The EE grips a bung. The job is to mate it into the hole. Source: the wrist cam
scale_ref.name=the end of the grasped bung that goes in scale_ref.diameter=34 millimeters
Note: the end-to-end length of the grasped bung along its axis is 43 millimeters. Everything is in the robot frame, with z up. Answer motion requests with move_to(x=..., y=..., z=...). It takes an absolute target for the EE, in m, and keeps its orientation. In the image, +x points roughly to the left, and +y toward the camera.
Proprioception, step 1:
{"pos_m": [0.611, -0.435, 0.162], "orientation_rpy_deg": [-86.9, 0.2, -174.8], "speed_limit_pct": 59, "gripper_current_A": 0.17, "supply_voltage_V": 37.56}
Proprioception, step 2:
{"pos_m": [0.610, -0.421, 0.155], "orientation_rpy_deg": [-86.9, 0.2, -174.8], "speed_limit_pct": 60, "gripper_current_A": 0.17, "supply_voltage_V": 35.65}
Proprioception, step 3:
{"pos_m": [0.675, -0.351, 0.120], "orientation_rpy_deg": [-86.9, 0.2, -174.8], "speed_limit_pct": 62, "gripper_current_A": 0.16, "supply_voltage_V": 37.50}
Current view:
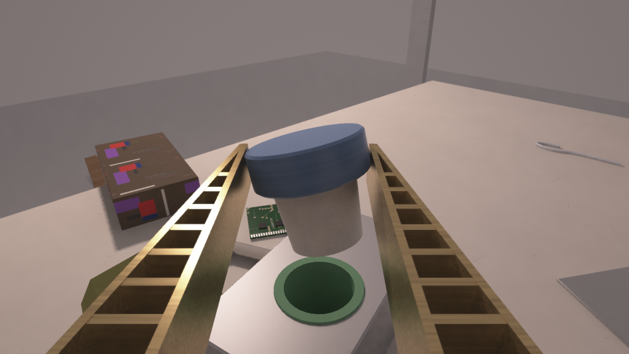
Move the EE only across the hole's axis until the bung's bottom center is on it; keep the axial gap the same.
move_to(x=0.679, y=-0.360, z=0.120)

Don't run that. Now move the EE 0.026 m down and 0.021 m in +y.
move_to(x=0.675, y=-0.330, z=0.094)
